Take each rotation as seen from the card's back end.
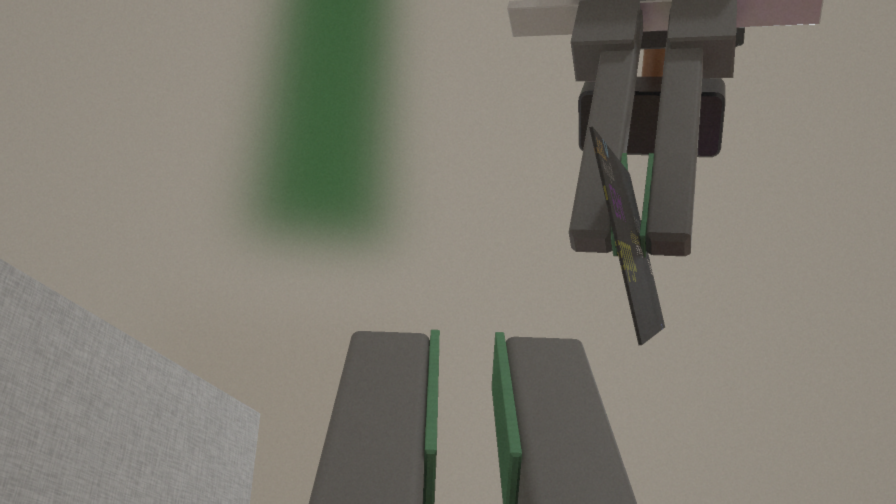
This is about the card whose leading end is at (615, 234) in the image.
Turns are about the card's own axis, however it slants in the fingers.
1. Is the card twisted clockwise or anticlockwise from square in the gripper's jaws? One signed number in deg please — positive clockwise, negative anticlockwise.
15
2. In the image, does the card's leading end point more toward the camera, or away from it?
toward
